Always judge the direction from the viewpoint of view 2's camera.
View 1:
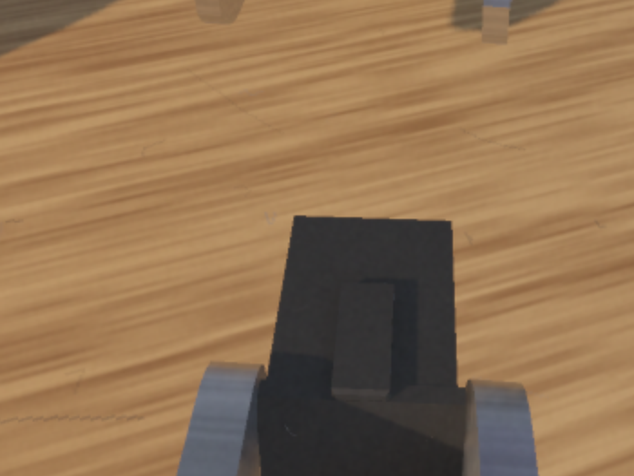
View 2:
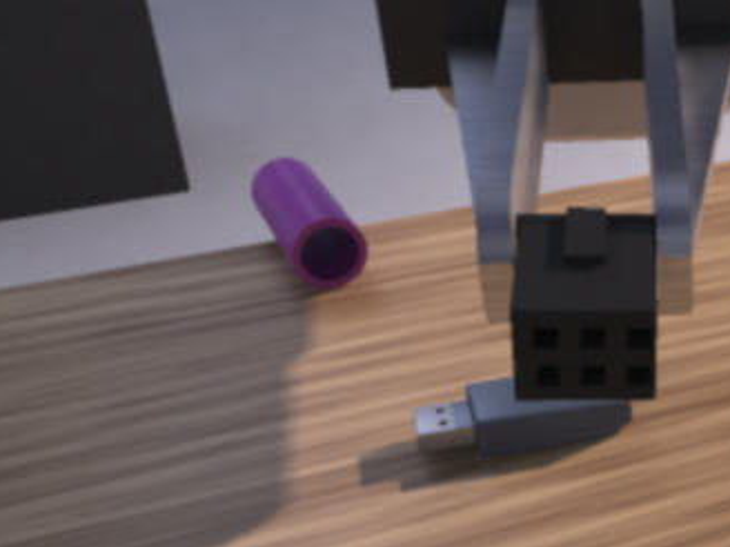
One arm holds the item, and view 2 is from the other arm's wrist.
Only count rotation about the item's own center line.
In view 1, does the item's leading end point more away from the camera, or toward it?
Away
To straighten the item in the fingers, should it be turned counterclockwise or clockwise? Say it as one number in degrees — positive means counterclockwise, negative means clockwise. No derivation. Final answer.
3
